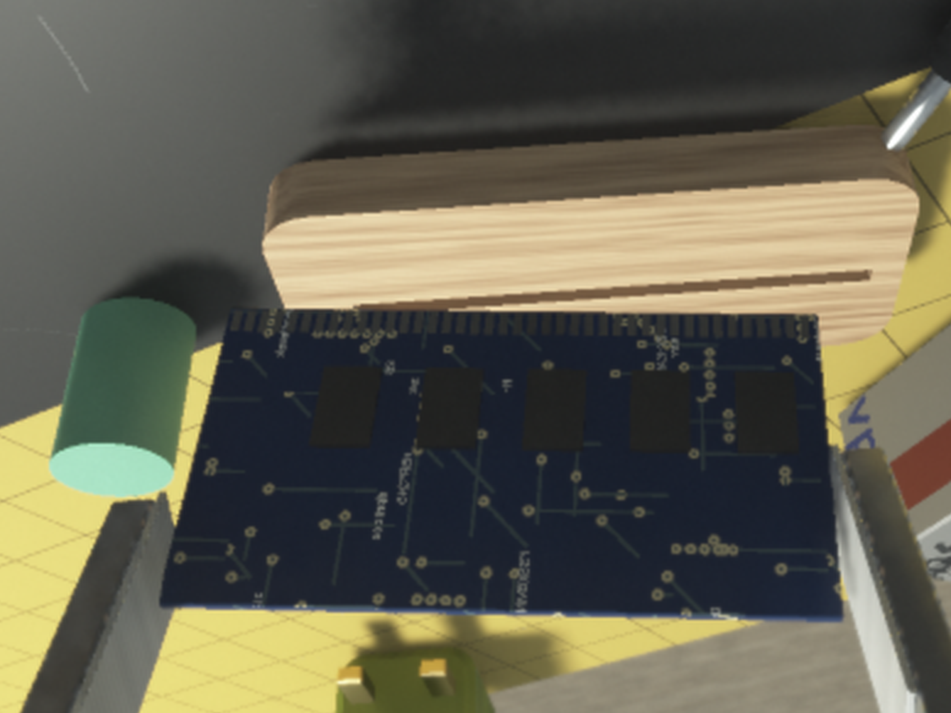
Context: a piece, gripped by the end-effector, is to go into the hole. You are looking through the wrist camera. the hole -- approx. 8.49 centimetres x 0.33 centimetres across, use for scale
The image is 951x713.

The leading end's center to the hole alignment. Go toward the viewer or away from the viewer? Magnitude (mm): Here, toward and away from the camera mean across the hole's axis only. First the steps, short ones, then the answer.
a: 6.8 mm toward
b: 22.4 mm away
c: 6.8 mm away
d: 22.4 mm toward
Leading end at [522, 313], hole at [613, 292]
Gap along the axis ≈ 17.1 mm
Pushed straight in, it lands at [519, 216]
Its miss has a component of 81.6 px toward the viewer
Scale that way ≈ 3.64 px/mm
Offset = 81.6 / 3.64 = 22.4 mm
Final answer: b
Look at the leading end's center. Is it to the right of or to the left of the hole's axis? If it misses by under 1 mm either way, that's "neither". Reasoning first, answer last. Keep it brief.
Leading end at [522, 313], hole at [613, 292]
Gap along the axis ≈ 17.1 mm
Pushed straight in, it lands at [519, 216]
Its miss has a component of 89.7 px to the left
Scale that way ≈ 6.38 px/mm
Offset = 89.7 / 6.38 = 14.1 mm
Final answer: left
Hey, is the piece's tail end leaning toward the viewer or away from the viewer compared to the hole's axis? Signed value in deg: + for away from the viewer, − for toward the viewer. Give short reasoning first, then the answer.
If it were straight, the piece would be seen about 58° from end-on
It's seen about 58° from end-on
Its tail end leans 58 - 58 = 0°
Final answer: 0
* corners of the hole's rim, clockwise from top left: [354, 304], [870, 269], [868, 280], [358, 315]
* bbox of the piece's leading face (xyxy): [244, 307, 803, 319]
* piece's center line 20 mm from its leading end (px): [511, 442]
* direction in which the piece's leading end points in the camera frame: [0.03, -0.76, 0.65]
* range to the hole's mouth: 21.7 cm
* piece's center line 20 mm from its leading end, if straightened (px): [525, 442]
